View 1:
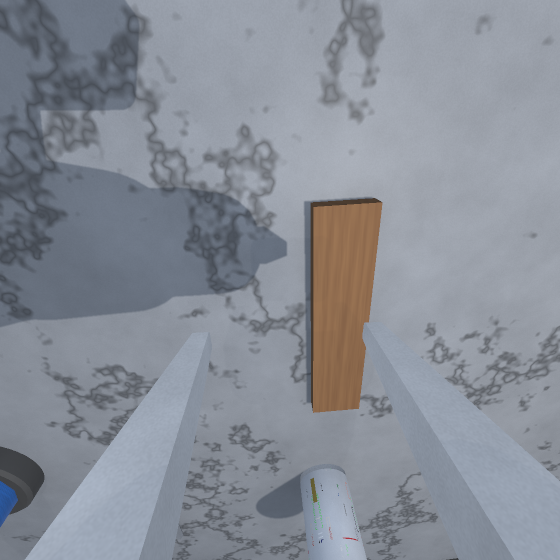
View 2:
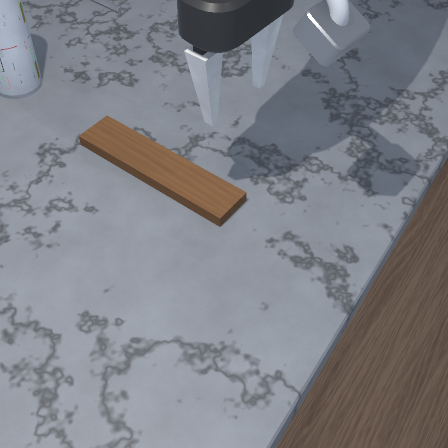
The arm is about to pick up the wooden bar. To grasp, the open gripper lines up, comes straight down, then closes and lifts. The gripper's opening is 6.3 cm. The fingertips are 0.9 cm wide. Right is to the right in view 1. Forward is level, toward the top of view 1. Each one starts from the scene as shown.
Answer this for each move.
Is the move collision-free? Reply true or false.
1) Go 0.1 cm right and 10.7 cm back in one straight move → true
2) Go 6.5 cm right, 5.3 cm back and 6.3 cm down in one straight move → true
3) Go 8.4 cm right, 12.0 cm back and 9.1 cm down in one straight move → false
